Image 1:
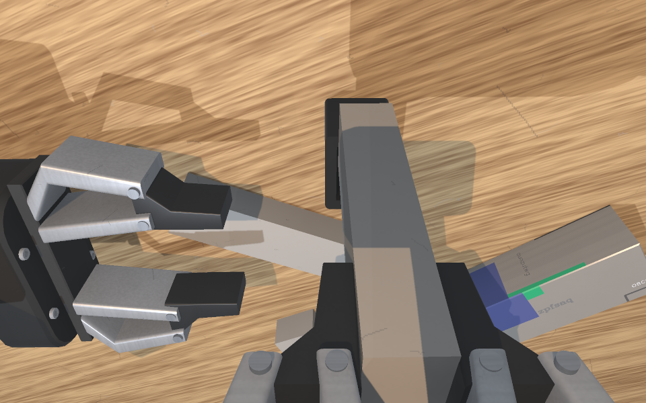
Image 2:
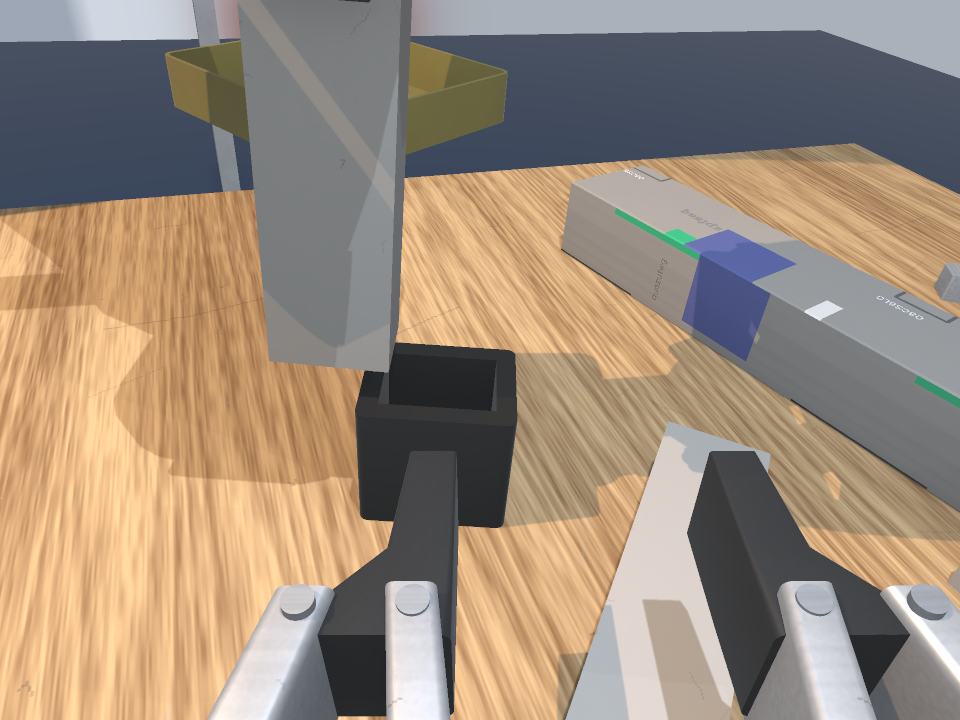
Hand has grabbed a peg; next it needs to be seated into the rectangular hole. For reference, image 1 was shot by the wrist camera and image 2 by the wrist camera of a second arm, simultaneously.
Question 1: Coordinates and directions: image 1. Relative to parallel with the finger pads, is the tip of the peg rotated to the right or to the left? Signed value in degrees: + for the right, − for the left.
-1.0
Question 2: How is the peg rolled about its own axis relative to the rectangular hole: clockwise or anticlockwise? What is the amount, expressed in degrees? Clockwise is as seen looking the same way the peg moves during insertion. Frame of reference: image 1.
Clockwise, 0.3°
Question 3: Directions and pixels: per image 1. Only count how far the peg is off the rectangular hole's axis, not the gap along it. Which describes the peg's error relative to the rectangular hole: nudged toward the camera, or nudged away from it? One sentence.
It's nudged toward the camera.
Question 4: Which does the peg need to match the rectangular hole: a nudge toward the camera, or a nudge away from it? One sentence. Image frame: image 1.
It needs a nudge away from the camera.
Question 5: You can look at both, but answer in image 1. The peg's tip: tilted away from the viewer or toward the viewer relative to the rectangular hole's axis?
Toward
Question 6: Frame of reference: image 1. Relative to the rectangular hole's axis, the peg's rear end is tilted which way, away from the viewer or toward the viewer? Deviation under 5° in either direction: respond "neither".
neither
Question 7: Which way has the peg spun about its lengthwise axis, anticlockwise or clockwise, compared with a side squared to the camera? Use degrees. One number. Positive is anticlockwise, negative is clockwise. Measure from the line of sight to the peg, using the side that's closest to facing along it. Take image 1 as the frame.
-10.8
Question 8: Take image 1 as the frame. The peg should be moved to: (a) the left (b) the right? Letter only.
a
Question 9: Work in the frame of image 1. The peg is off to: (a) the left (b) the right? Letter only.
b
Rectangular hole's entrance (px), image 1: (359, 174)
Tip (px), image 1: (363, 135)
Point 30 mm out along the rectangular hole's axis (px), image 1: (364, 217)
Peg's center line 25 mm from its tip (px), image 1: (369, 172)
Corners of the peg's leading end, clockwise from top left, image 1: (339, 103), (392, 103), (385, 164), (338, 164)
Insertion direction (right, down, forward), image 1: [0.00, -0.61, 0.79]
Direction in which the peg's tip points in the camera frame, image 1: [-0.02, -0.64, 0.77]
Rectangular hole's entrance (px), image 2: (440, 380)
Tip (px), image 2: (337, 343)
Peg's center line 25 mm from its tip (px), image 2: (335, 252)
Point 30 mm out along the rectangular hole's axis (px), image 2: (444, 279)
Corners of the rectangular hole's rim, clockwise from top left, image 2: (388, 353), (496, 360), (496, 411), (377, 403)
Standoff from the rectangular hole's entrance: 9.9 mm
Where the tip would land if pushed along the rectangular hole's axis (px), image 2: (339, 374)
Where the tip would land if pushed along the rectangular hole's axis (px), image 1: (362, 123)
